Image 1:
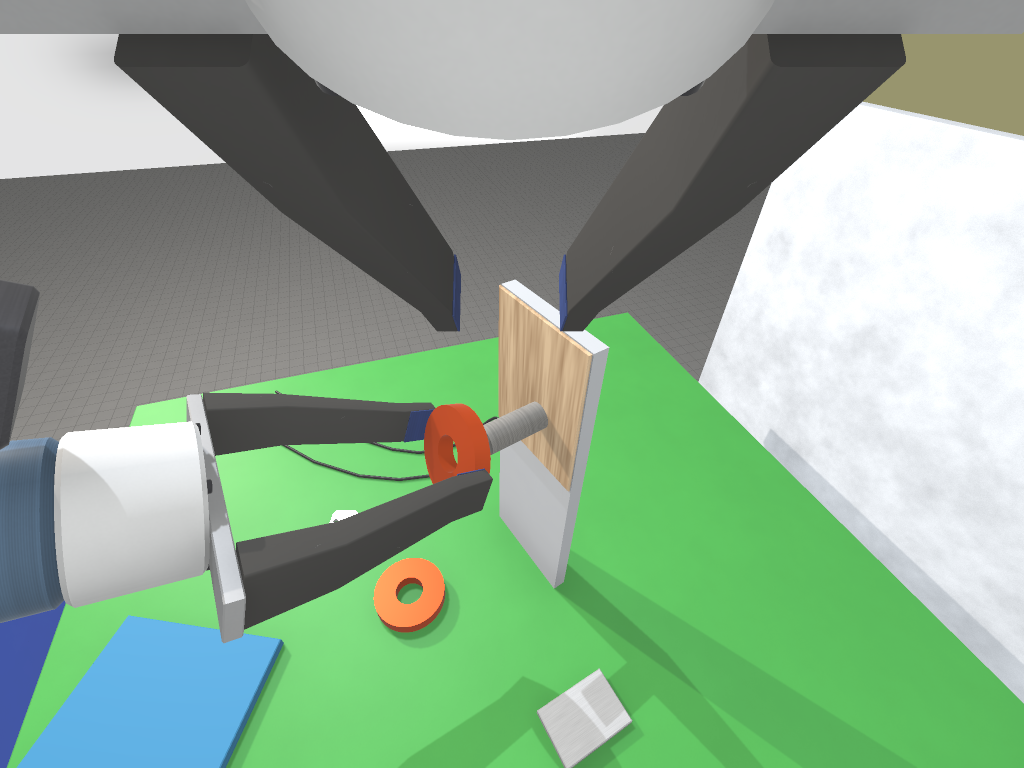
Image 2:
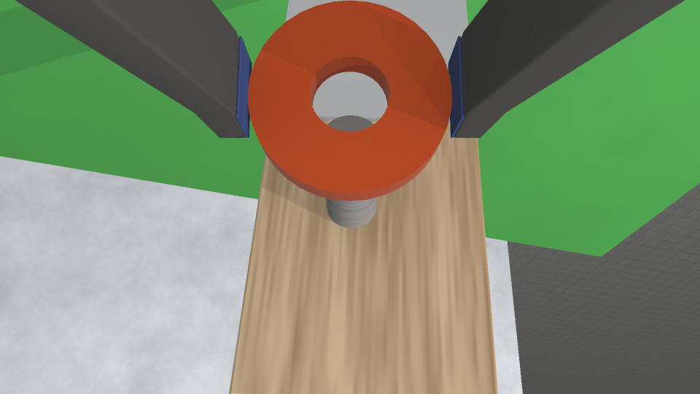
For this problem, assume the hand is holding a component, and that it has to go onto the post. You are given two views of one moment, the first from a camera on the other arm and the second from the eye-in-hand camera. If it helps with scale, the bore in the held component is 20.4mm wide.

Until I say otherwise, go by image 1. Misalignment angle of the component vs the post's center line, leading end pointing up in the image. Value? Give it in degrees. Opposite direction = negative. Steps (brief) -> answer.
Leading end at [462, 451]
10 mm back along its center line: [446, 453]
If it were straight, that would be at [446, 459]
The difference has a component of 4.4 px up in the image
At about 1.88 px/mm, that's 4.4 / 1.88 = 2.3 mm
Its rear end leans asin(2.3 / 10) = 13° that way, so its leading end points down in the image
=> -13

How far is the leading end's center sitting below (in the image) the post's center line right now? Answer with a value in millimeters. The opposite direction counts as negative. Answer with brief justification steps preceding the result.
Leading end at [462, 451], post at [484, 441]
Gap along the axis ≈ 14.1 mm
Pushed straight on, it lands at [484, 440]
Its miss has a component of 0.4 px up in the image
Scale that way ≈ 1.8 px/mm
Offset = 0.4 / 1.8 = 0.2 mm
=> -0.2

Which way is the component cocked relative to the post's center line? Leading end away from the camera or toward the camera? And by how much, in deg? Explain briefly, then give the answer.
If it were straight, the component would be seen about 73° from end-on
It's seen about 58° from end-on
Its rear end leans 73 - 58 = 15° toward the camera, so its leading end points away from the camera
=> away, 15°
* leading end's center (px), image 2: [349, 106]
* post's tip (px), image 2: [350, 137]
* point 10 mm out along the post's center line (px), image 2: [350, 115]
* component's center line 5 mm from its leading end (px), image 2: [349, 100]
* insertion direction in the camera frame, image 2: [0.01, 0.54, 0.84]
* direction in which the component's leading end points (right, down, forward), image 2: [0.00, 0.21, 0.98]
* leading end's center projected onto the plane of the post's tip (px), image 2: [350, 138]
